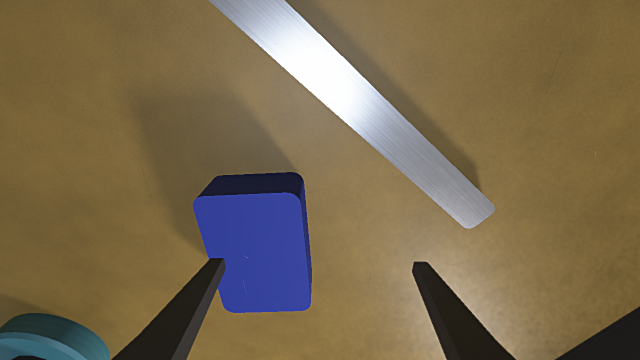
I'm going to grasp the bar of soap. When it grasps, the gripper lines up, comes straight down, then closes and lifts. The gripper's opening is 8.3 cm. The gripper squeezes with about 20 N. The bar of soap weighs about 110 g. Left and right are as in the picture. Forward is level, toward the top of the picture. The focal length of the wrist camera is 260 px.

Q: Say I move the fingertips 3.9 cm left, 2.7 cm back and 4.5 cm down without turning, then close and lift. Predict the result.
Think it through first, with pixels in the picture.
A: Open fingertips: [195, 243] and [324, 246]
Their height above the table: 1.4 cm
Way in: clear.
The fingers overlap it by 1.2 cm from their tips.
Width at the pads: 5.9 cm
Once gripped, the pads press on it head-on.
Weight: about 110 g
Center of mass: [262, 245], 0.2 cm horizontally from the middle of where it's gripped
The pads can hold that.
Answer: It's held firmly, and lifts cleanly.

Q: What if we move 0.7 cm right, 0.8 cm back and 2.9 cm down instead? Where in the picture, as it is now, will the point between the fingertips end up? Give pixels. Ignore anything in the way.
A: [331, 237]

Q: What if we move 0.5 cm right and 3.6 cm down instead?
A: [329, 218]
